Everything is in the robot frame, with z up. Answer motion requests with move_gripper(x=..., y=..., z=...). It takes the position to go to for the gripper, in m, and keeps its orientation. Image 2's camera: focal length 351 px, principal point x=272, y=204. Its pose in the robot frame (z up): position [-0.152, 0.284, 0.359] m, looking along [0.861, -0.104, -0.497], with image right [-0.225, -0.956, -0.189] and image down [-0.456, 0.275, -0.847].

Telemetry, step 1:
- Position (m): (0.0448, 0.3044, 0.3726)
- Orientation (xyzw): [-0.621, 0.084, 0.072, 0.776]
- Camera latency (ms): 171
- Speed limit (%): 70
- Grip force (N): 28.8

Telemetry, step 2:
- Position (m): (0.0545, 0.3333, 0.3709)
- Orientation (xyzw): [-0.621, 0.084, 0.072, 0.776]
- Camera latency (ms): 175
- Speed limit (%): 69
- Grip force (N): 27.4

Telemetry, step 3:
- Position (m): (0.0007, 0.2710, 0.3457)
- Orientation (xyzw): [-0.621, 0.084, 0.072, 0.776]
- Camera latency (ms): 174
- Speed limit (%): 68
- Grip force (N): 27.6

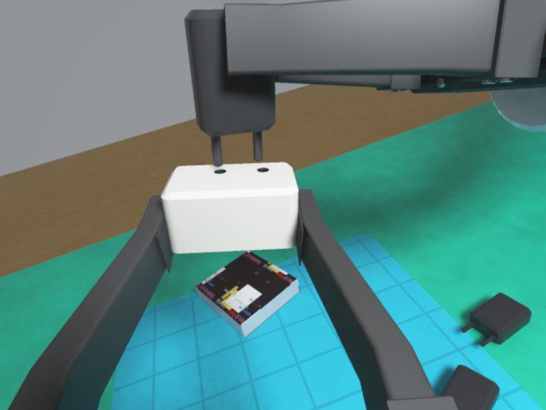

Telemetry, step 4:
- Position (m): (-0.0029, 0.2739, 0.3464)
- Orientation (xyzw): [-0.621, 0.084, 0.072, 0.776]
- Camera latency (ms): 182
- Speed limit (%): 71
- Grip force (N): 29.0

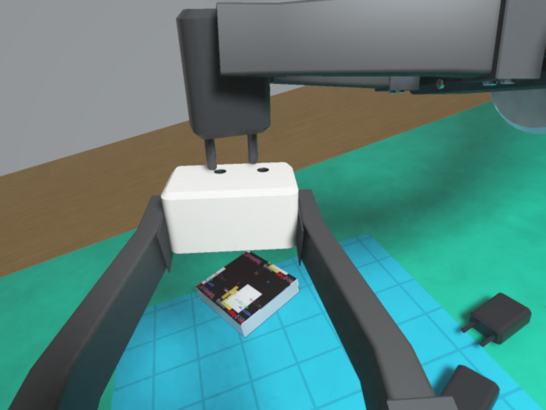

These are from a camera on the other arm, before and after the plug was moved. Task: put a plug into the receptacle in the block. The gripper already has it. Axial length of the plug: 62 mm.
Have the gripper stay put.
move_gripper(x=-0.0029, y=0.2739, z=0.3464)
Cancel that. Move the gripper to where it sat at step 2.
move_gripper(x=0.0545, y=0.3333, z=0.3709)
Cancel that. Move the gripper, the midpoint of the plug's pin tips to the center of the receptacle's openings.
move_gripper(x=-0.0072, y=0.2710, z=0.3449)
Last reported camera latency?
182 ms
